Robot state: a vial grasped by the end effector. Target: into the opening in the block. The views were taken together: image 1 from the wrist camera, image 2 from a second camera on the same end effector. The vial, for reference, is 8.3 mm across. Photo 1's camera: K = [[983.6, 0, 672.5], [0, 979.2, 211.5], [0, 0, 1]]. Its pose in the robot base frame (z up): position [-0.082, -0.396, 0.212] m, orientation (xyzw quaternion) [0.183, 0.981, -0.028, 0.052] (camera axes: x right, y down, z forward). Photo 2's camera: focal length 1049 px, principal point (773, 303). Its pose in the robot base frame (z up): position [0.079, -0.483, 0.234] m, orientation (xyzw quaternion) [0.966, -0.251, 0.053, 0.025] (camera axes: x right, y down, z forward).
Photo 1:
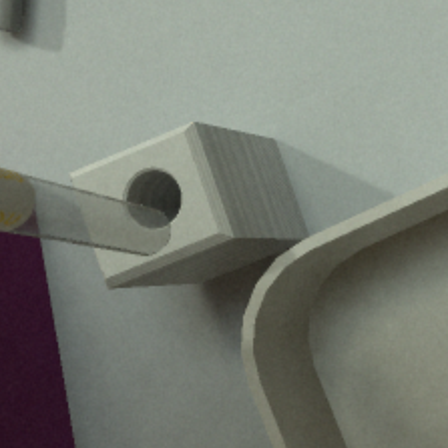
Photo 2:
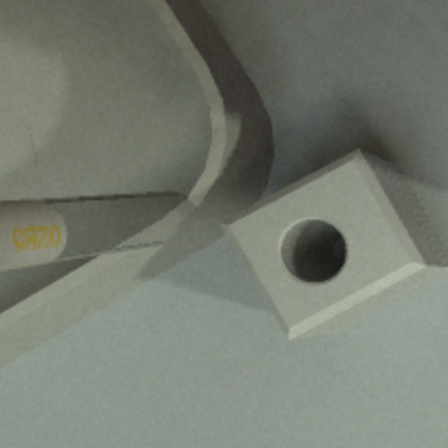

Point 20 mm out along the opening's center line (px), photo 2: (273, 247)
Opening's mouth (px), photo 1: (152, 199)
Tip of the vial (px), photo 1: (149, 232)
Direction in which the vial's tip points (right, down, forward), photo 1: [0.03, 0.14, 0.99]

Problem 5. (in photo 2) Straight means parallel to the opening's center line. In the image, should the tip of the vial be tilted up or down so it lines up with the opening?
down

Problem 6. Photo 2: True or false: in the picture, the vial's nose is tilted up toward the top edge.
True
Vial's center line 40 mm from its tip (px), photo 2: (8, 234)

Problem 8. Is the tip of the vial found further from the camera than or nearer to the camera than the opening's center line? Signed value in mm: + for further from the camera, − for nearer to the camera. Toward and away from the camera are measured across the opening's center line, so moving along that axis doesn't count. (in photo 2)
15.3
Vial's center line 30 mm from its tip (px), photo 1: (31, 206)
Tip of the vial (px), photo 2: (174, 216)

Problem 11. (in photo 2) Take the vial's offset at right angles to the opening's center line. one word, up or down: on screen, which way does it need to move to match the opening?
down

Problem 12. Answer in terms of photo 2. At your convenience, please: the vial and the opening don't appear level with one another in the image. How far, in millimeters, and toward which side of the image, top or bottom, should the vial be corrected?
Toward the bottom, 3.1 mm

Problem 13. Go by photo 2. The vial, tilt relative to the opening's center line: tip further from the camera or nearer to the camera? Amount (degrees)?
Nearer, 3 degrees

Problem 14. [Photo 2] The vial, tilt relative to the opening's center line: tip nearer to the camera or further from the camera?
Nearer
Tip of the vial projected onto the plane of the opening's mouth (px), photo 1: (219, 234)
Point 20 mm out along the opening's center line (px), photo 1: (79, 193)
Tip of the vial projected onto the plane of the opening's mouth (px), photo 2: (227, 223)
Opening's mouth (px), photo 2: (313, 250)

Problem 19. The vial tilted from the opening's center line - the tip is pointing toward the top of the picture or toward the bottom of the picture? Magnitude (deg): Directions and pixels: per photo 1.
Down, 6 degrees

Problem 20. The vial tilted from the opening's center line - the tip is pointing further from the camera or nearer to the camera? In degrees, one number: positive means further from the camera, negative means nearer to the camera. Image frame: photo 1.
4

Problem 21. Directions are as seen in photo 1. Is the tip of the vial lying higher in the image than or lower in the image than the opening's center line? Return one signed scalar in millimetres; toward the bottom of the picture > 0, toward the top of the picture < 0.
6.1

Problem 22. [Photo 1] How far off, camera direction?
14.4 mm too close to the camera.

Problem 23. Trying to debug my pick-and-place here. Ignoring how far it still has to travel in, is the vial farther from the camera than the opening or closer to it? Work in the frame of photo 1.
Closer
